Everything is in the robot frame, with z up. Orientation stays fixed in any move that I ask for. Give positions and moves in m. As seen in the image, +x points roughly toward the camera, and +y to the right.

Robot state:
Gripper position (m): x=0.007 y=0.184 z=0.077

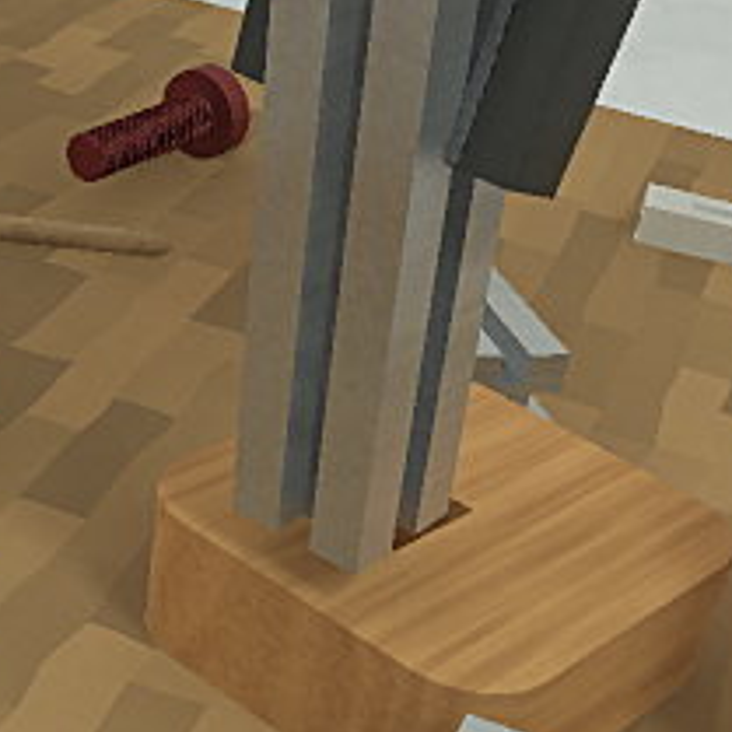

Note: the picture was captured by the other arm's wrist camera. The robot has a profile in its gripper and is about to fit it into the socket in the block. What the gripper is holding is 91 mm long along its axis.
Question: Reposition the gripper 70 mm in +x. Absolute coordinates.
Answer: x=0.077 y=0.184 z=0.077
